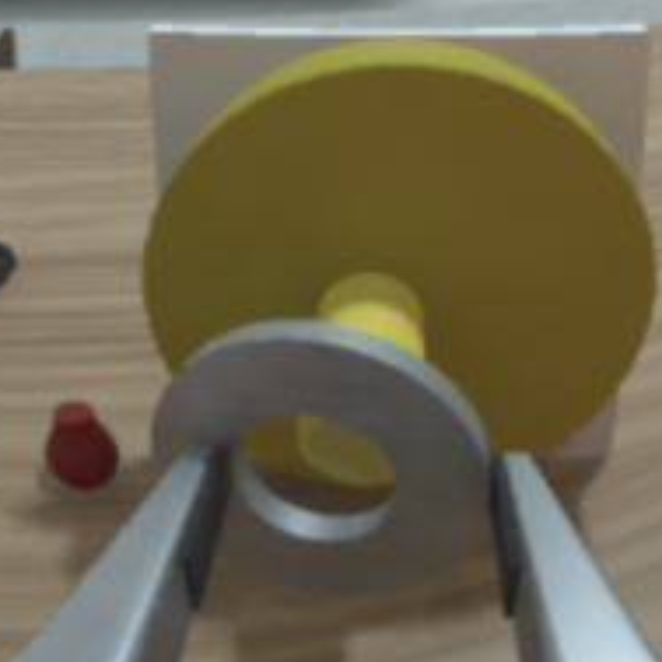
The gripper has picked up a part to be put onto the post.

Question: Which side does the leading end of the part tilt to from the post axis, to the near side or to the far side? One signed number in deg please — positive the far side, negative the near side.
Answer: 3.1
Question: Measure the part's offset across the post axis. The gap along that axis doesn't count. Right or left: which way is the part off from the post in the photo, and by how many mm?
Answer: Left, 6.7 mm
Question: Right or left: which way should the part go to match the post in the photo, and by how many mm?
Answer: Right, 6.7 mm
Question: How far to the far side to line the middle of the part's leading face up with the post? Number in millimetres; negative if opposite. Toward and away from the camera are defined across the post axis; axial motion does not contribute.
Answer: 3.1
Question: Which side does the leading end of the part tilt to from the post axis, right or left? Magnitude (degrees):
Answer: 9.3 degrees right
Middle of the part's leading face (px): (322, 458)
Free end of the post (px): (362, 447)
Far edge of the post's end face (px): (359, 484)
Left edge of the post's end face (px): (308, 442)
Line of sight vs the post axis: 40.3 degrees
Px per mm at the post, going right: 5.8
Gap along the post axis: 7.6 mm
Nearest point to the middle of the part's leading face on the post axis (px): (361, 474)
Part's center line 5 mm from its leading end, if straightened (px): (320, 477)
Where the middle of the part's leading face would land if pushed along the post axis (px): (325, 431)
